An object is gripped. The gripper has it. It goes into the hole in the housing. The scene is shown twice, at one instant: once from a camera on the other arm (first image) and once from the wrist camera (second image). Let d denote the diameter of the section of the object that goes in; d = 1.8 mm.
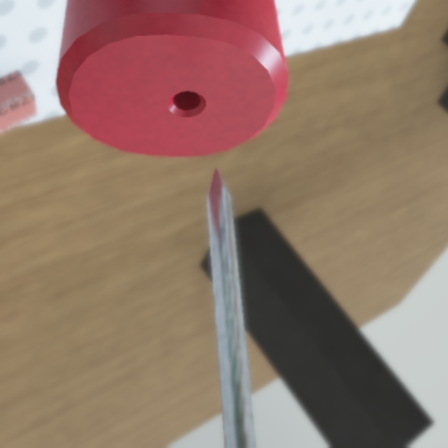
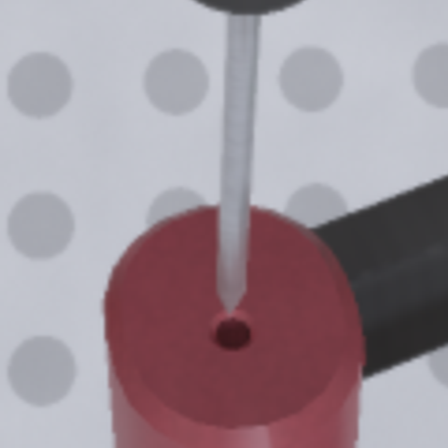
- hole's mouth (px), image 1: [186, 104]
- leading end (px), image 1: [216, 169]
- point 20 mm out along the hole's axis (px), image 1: [195, 340]
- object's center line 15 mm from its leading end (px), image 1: [232, 357]
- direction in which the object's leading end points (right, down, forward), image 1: [-0.02, -0.65, 0.76]
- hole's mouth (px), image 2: [232, 330]
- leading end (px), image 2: [229, 312]
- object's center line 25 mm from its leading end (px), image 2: [241, 61]
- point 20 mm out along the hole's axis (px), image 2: [231, 146]
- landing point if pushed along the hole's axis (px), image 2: [230, 362]
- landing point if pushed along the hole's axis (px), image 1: [212, 112]
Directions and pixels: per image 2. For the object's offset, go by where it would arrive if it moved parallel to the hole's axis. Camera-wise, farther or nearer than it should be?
Nearer
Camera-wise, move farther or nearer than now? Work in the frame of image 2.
Farther
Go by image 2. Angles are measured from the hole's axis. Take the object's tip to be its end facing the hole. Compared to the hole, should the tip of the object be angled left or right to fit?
Right.
